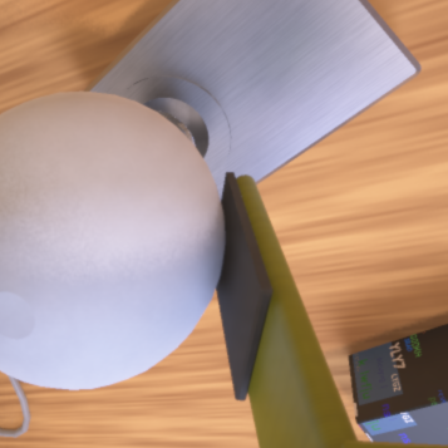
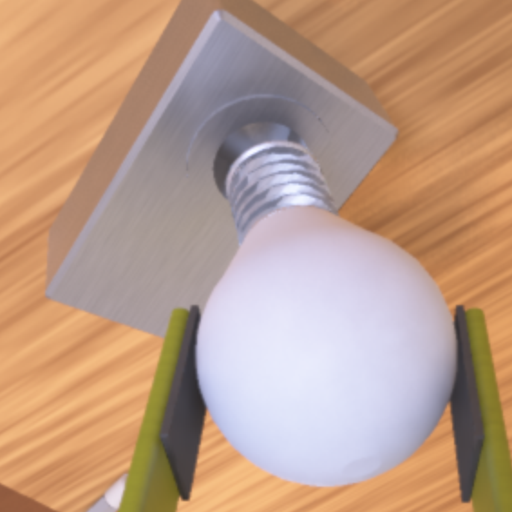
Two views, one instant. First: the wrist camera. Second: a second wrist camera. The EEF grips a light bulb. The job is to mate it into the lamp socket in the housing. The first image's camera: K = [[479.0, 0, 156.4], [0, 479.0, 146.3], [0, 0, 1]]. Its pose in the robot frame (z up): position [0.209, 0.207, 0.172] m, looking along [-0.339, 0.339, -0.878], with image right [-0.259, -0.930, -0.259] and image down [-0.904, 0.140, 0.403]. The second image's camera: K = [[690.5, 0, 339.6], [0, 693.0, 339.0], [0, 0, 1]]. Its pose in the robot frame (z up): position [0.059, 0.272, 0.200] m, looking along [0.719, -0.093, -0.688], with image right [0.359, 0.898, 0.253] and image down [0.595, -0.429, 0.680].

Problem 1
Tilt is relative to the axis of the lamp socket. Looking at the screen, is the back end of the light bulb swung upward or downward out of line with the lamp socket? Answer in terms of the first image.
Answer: upward
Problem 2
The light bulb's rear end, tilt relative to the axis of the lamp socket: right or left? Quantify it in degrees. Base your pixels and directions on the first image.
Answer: Right, 1°
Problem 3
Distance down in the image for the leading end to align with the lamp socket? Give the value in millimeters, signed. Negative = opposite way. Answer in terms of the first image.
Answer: -1.0
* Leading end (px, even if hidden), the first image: (156,149)
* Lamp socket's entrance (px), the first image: (167,137)
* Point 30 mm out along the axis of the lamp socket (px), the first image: (140,180)
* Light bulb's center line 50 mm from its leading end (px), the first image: (98,214)
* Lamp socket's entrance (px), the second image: (262,168)
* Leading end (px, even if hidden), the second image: (273,179)
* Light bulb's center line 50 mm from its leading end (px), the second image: (318,324)
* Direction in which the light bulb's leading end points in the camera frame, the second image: [-0.25, -0.77, 0.58]
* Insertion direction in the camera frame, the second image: [-0.25, -0.68, 0.69]
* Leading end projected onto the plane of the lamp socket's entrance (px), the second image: (268,163)
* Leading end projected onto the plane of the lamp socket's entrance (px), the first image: (162,139)
